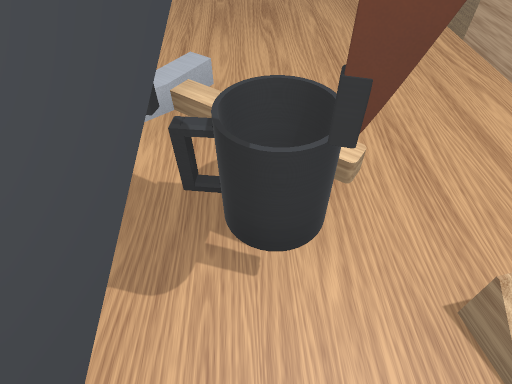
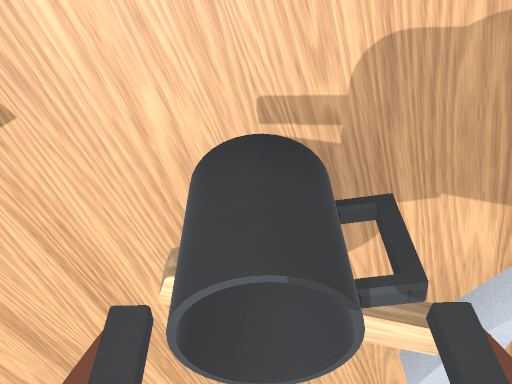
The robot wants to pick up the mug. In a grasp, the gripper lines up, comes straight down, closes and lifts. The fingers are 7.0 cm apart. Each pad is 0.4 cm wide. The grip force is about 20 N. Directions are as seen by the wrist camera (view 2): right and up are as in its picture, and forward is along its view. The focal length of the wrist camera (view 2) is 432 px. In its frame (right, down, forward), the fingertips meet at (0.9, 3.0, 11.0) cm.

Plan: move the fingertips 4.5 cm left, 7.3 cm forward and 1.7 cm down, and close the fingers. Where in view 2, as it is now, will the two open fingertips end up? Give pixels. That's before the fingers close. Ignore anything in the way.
(86, 303) and (252, 302)

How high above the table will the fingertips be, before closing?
7.0 cm

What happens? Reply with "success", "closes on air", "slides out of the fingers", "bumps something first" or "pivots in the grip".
success

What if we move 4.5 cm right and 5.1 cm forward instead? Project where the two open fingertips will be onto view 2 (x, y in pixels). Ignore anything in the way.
(306, 274) and (493, 272)
